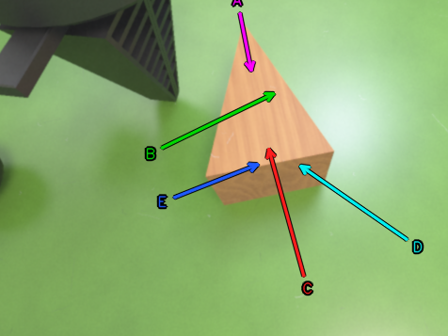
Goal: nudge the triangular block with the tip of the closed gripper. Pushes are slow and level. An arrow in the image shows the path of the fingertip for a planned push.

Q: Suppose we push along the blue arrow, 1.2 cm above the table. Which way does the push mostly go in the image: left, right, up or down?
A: right

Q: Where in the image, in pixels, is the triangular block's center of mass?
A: [263, 131]

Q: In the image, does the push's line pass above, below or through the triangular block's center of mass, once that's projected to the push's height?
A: Below it

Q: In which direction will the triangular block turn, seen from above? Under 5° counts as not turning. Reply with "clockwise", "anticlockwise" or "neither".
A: anticlockwise
